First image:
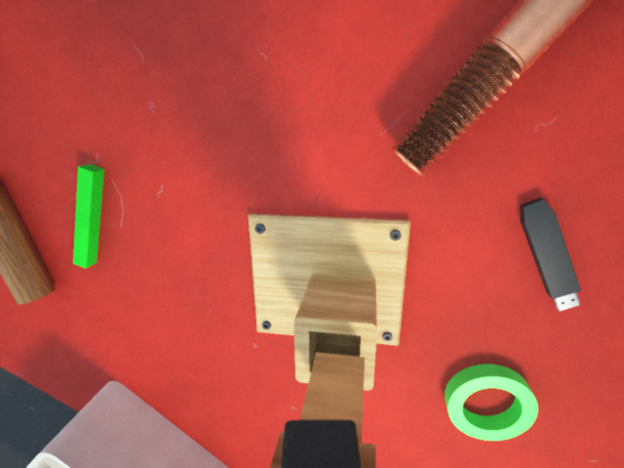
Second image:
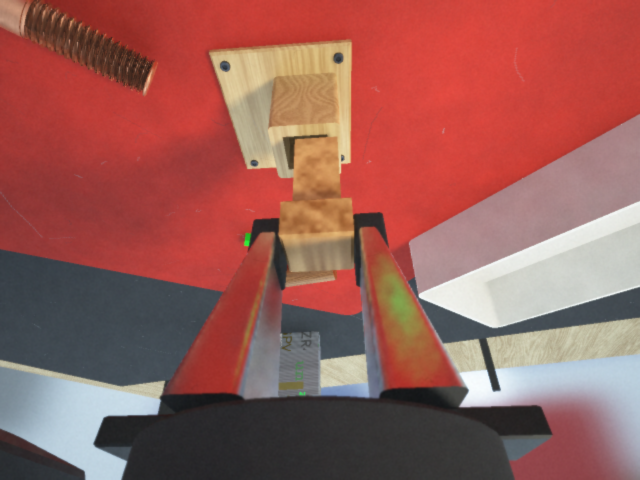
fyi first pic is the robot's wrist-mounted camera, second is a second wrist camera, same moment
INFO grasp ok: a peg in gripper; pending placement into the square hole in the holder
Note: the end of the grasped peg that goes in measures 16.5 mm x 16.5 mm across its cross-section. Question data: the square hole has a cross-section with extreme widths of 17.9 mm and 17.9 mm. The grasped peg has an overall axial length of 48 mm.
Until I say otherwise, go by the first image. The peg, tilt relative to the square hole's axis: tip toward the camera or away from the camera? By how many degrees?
0°
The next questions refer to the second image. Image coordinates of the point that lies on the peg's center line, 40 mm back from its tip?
(318, 235)
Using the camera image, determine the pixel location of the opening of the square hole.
(306, 152)
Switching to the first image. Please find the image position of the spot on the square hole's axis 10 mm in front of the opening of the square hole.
(330, 375)
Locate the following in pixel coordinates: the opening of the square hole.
(334, 354)
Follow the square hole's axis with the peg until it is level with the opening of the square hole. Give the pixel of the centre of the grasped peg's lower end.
(340, 366)
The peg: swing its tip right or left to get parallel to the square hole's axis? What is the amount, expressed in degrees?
0°
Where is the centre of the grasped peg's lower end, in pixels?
(339, 374)
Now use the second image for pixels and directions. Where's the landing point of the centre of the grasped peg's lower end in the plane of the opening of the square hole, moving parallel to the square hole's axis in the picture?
(317, 147)
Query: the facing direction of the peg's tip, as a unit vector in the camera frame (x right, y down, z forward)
[-0.01, -0.83, 0.55]
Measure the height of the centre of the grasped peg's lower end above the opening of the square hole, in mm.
4 mm
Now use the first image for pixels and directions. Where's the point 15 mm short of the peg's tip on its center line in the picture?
(335, 410)
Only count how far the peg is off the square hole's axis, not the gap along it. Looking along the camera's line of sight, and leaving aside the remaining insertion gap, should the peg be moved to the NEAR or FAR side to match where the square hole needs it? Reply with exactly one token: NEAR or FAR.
NEAR
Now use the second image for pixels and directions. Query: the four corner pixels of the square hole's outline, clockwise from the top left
(282, 136), (327, 134), (329, 167), (288, 169)
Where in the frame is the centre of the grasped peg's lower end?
(317, 154)
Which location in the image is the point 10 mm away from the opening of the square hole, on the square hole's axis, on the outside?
(306, 169)
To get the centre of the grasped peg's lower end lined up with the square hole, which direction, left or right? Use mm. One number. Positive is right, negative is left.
-4
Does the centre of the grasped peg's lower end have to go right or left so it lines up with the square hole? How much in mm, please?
Left, 4 mm
